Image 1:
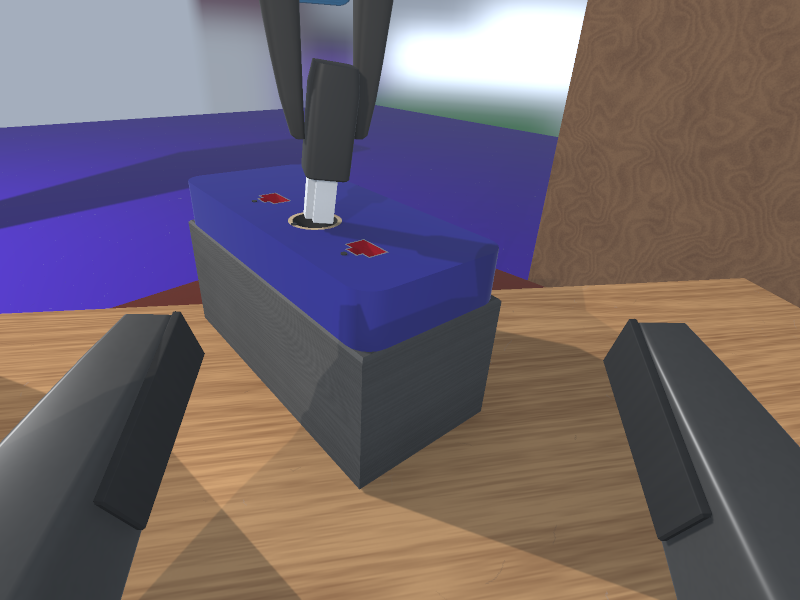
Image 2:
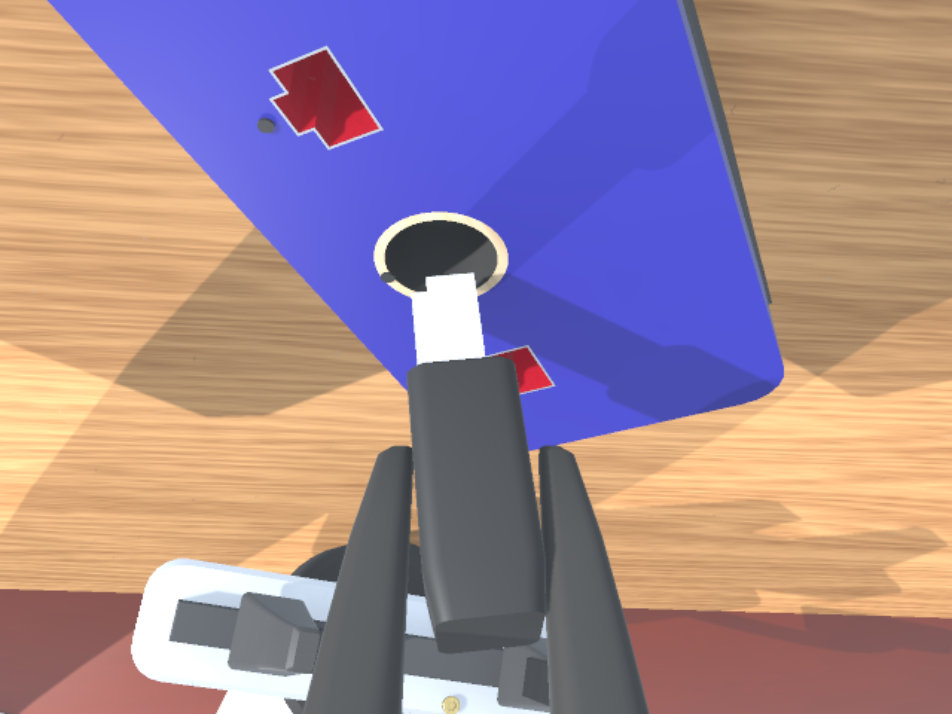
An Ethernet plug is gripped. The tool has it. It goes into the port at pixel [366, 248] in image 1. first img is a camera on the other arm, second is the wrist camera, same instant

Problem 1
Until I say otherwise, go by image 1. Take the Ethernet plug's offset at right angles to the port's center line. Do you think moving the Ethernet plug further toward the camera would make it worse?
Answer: No
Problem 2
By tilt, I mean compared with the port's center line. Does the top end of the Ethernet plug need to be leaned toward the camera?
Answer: No
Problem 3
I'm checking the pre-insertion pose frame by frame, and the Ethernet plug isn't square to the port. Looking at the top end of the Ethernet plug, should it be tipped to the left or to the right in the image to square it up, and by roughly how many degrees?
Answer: To the left, about 7°
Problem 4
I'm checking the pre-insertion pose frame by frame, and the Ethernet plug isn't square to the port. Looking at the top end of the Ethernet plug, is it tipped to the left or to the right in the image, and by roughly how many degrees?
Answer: To the right, about 7°
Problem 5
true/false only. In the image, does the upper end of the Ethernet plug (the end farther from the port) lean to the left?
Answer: false
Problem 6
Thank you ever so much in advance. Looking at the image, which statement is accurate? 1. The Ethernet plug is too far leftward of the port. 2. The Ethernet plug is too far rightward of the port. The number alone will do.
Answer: 1
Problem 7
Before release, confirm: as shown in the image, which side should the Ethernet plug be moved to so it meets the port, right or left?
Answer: Right
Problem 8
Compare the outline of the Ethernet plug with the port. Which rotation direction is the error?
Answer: Clockwise
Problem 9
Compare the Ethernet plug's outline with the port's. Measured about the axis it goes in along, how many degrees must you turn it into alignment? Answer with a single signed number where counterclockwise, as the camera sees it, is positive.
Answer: +24 degrees
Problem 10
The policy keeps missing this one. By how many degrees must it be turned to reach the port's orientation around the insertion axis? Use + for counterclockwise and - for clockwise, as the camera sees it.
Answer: 24°
